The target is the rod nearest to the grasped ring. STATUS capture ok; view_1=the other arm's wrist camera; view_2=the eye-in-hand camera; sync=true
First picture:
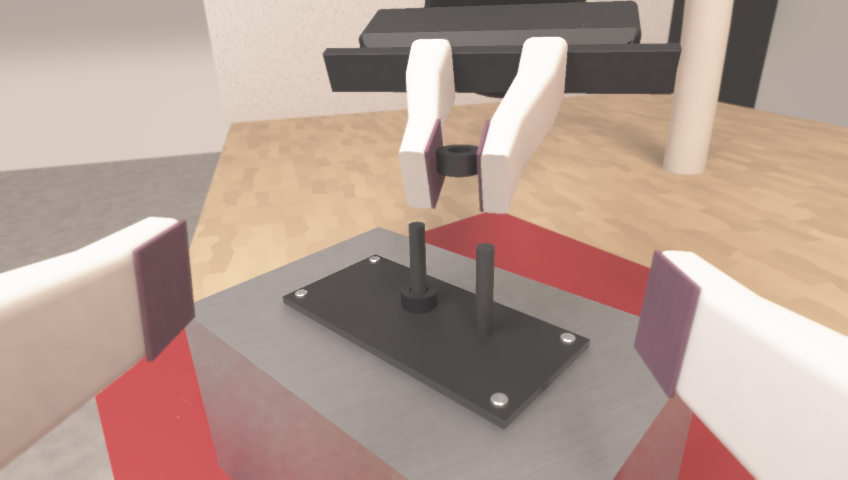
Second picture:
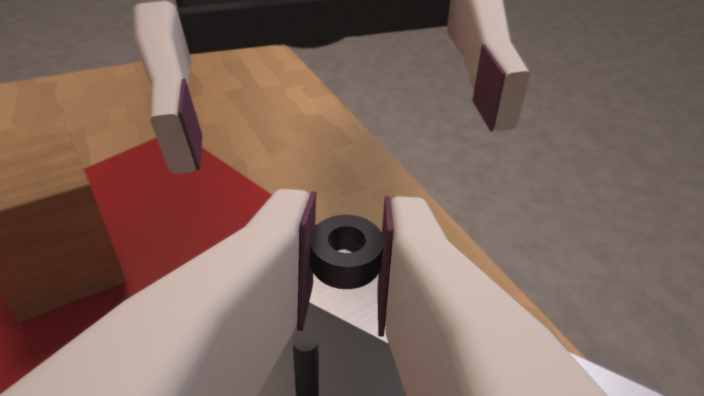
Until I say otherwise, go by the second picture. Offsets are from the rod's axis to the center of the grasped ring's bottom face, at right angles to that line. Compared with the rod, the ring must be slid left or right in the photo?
Left

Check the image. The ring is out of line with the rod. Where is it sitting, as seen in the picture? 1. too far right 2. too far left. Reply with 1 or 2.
1
